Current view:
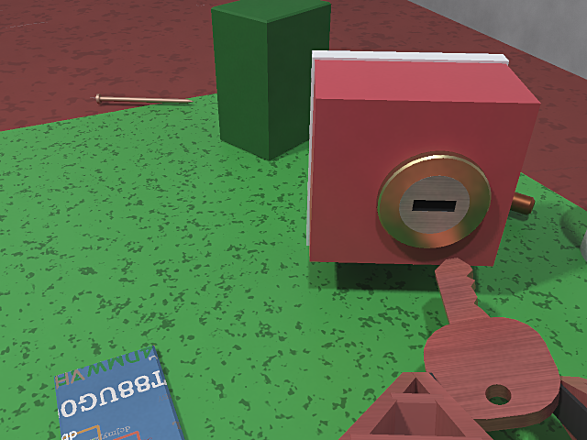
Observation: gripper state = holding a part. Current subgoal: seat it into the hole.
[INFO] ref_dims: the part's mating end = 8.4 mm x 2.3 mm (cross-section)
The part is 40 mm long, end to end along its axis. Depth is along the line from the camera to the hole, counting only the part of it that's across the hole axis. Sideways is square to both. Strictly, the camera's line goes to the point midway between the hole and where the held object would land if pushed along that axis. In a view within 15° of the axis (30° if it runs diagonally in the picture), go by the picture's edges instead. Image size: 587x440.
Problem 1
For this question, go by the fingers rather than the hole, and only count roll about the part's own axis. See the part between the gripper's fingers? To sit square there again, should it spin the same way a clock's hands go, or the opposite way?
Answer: It should spin the same way as a clock's hands, by 14°.
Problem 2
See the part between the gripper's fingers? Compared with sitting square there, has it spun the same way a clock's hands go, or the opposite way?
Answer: It has spun the opposite way to a clock's hands, by 14°.
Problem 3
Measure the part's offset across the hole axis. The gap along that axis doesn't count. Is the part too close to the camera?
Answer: No.
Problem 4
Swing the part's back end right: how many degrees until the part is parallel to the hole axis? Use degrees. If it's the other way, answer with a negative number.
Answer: 0
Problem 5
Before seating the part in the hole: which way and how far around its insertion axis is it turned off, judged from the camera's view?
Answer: counterclockwise 14°
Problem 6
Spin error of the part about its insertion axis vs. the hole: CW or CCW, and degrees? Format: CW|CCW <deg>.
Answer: CCW 14
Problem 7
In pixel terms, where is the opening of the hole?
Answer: (434, 205)
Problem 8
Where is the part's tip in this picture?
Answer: (451, 262)
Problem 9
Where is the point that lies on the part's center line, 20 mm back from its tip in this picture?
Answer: (474, 330)
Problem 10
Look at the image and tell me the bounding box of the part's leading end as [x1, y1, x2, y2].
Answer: [445, 257, 458, 267]
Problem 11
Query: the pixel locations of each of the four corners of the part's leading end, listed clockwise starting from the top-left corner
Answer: (445, 259), (457, 257), (458, 265), (446, 267)
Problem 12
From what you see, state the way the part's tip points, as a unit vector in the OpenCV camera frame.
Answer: [0.02, -0.57, 0.82]
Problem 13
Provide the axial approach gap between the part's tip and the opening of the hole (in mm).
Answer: 2
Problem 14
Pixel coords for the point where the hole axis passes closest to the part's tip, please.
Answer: (435, 211)
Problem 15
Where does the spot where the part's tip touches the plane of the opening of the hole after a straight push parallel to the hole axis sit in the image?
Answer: (450, 257)
